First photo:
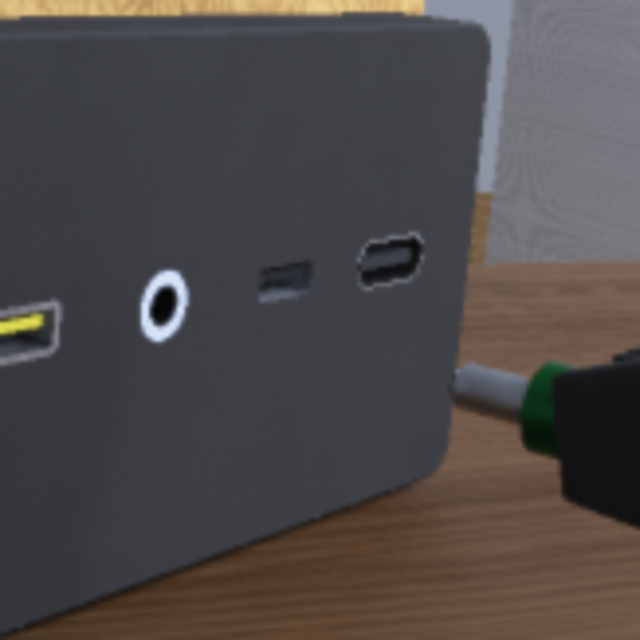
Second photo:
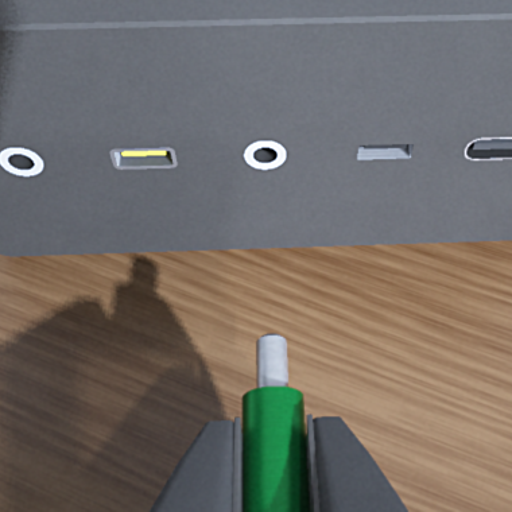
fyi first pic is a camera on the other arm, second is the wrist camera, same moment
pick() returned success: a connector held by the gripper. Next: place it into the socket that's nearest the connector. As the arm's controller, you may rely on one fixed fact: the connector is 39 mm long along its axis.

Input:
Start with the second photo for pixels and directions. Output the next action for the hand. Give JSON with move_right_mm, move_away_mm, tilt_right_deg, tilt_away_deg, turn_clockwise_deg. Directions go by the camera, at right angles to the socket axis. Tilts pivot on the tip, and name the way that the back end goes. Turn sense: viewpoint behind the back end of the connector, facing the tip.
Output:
{"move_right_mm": -0.1, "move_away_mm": 0.0, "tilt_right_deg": 0, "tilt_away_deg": 0, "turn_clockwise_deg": 0}
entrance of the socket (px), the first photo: [163, 305]
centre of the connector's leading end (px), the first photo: [458, 384]
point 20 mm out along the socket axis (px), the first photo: [288, 339]
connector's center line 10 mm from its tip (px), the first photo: [534, 405]
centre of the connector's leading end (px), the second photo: [271, 338]
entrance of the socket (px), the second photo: [265, 155]
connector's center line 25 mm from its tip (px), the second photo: [275, 485]
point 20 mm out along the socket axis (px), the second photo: [267, 227]
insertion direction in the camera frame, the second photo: [-0.04, -0.78, 0.63]
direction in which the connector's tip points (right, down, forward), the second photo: [-0.04, -0.78, 0.63]
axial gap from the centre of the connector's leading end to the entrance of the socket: 44.5 mm
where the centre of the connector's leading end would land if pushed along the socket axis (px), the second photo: [265, 155]
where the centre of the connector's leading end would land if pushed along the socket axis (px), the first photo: [164, 305]
